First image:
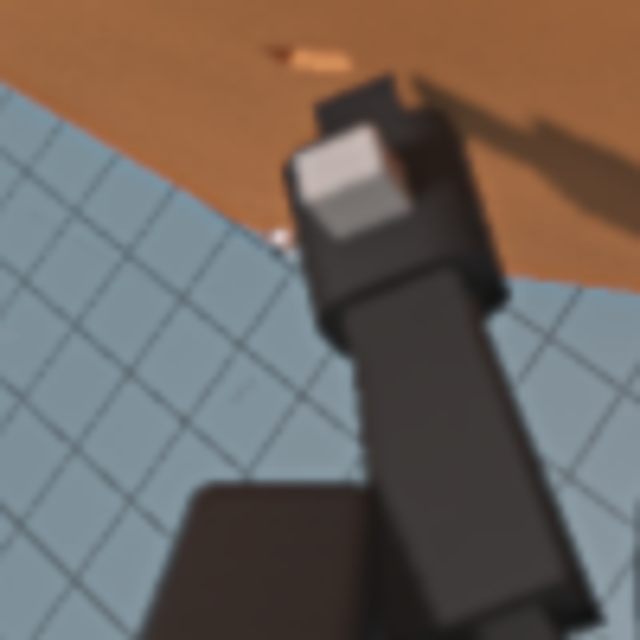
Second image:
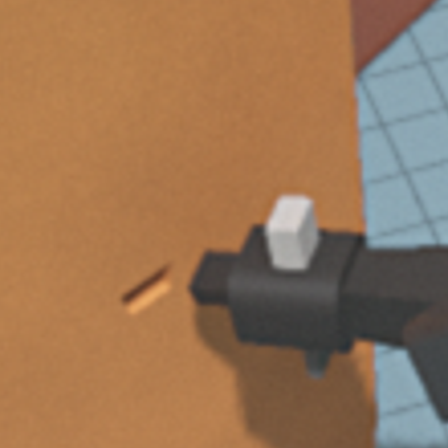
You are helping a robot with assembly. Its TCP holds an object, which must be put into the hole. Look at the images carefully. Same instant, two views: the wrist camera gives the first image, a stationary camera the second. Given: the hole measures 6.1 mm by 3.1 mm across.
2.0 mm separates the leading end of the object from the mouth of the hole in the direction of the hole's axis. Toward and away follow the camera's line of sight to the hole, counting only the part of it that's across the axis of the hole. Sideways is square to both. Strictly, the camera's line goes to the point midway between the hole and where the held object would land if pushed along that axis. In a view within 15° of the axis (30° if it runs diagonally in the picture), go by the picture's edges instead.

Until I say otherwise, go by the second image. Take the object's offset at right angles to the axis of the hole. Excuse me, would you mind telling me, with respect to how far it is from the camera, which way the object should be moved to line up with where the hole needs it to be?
Nearer the camera
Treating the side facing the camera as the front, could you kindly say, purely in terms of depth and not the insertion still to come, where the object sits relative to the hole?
Behind it
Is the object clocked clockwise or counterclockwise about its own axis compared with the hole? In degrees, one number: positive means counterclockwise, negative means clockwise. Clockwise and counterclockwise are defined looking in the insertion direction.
-4
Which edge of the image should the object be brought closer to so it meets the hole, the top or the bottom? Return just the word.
bottom
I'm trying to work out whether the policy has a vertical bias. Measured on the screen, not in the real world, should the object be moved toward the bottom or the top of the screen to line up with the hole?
Bottom
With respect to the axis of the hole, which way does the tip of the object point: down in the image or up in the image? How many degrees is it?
down, 32°
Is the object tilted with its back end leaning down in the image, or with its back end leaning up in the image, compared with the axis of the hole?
up
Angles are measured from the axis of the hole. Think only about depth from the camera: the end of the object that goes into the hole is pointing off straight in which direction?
Toward the camera
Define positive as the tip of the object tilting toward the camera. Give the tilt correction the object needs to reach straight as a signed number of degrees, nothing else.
-8
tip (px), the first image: (359, 96)
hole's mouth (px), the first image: (309, 59)
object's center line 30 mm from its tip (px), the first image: (487, 586)
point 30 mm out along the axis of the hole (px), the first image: (168, 575)
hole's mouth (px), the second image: (149, 289)
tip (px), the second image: (198, 278)
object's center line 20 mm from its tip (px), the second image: (414, 298)
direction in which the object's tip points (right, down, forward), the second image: [-0.97, -0.10, 0.24]
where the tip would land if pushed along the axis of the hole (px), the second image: (183, 266)
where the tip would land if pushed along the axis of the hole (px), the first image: (367, 64)
